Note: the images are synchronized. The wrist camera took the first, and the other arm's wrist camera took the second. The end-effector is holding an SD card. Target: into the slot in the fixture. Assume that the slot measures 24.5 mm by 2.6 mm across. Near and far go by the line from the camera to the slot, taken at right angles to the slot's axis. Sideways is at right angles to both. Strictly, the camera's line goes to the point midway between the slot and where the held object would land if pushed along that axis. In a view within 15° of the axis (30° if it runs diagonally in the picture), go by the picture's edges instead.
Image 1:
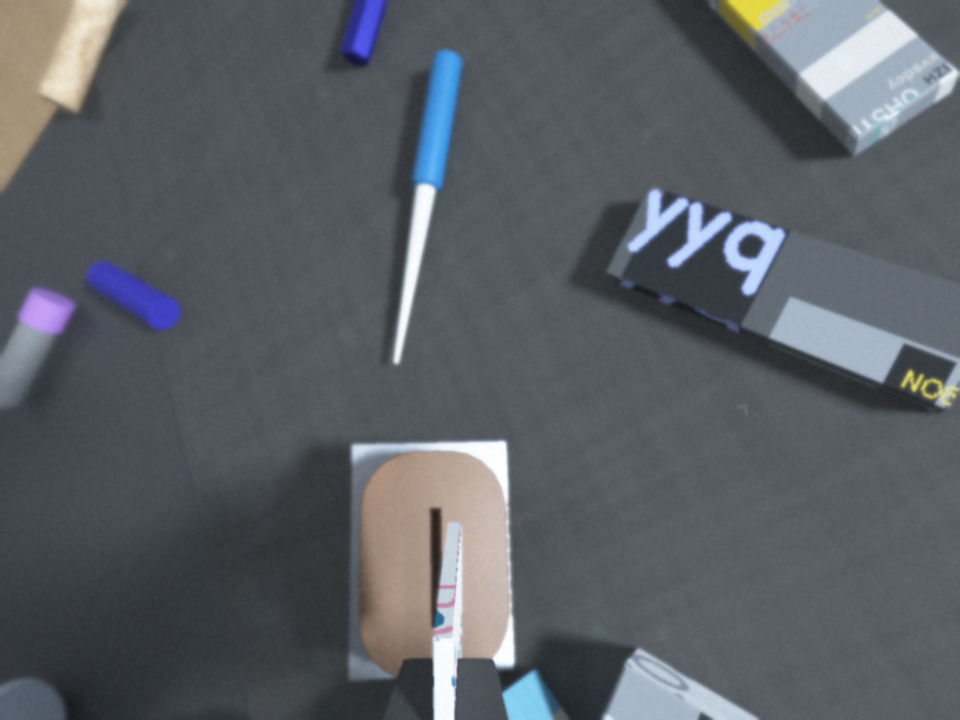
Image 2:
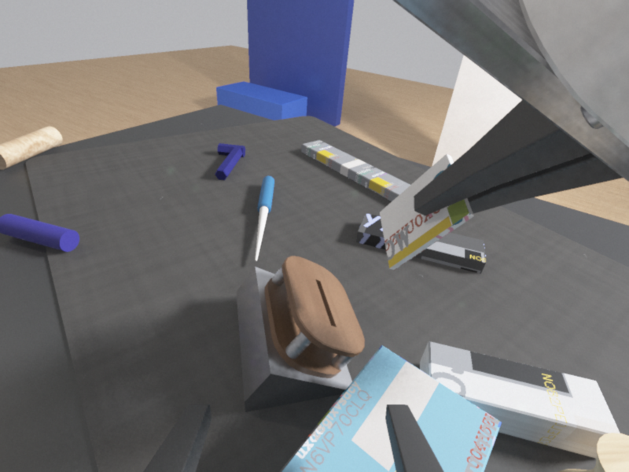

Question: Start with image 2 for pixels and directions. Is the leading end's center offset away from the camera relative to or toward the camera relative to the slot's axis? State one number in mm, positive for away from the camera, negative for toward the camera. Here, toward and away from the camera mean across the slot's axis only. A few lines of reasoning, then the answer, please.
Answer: Leading end at (386, 240), slot at (325, 301)
Gap along the axis ≈ 34.1 mm
Pushed straight in, it lands at (327, 304)
Its miss has a component of 0.2 px toward the camera
Scale that way ≈ 1.24 px/mm
Offset = 0.2 / 1.24 = 0.2 mm
=> -0.2
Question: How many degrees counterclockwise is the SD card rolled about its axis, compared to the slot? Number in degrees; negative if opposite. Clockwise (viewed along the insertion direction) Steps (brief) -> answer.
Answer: Across its leading end, its midline runs from (381, 213) to (391, 269)
Matched to the slot, that would run from (381, 213) to (391, 269)
So it's rolled about 0°
=> 0
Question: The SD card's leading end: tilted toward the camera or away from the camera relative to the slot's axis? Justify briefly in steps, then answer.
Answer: If it were straight, the SD card would be seen about 76° from end-on
It's seen about 55° from end-on
Its rear end leans 76 - 55 = 21° toward the camera, so its leading end points away from the camera
=> away
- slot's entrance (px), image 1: (436, 566)
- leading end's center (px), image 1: (455, 593)
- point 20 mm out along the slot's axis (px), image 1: (443, 577)
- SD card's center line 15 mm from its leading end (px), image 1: (450, 649)
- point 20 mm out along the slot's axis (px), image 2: (358, 265)
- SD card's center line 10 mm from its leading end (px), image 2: (406, 224)
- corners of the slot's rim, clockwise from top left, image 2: (315, 279), (320, 281), (336, 327), (331, 325)
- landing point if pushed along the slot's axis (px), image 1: (440, 570)
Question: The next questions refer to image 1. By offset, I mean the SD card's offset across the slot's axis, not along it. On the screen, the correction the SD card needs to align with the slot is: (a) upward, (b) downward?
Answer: (a) upward
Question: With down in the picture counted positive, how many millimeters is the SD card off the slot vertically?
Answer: 0.9 mm
